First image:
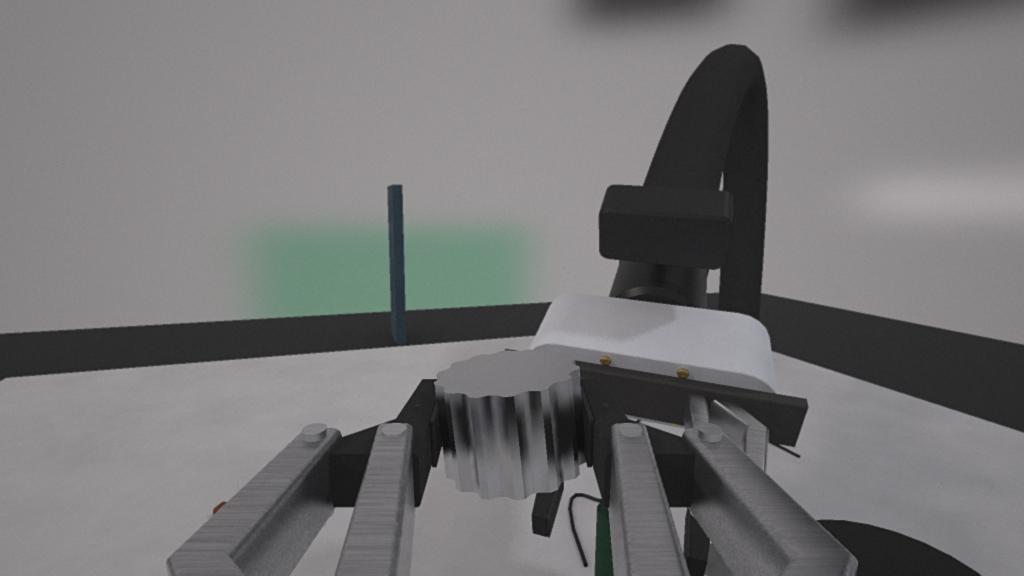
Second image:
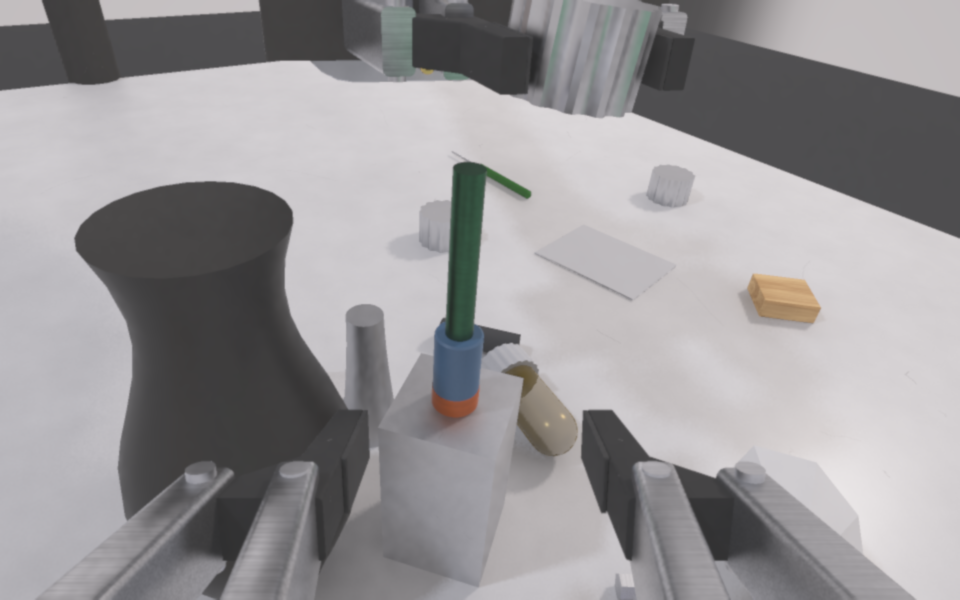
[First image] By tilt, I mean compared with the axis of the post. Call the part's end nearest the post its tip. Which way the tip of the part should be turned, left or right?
It should be turned to the left.

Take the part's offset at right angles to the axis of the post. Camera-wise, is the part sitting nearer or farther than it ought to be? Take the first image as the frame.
nearer

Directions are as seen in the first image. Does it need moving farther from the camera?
Yes.

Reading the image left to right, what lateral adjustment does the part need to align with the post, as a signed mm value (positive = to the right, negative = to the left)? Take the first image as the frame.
+23.4 mm

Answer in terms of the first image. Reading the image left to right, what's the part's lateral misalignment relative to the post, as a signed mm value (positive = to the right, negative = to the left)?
-23.4 mm

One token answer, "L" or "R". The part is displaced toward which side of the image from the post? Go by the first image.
L
